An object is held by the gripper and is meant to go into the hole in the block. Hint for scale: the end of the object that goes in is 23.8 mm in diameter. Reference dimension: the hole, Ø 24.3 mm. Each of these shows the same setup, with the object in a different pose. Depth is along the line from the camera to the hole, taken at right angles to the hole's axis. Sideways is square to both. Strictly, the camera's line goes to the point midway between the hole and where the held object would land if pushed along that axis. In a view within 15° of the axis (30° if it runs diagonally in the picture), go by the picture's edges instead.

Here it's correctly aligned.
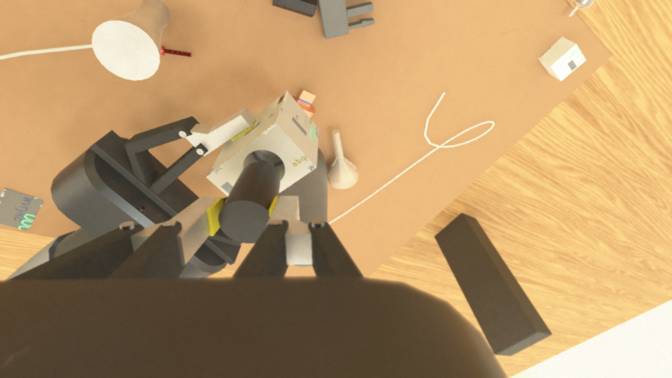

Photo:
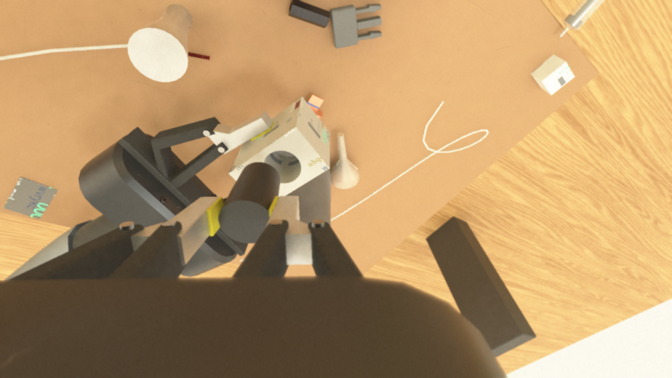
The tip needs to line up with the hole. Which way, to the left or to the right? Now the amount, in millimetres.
Right, 10.3 mm

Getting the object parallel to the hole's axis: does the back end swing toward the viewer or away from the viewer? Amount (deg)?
0.0 degrees
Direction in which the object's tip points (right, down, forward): [-0.01, -0.55, 0.84]
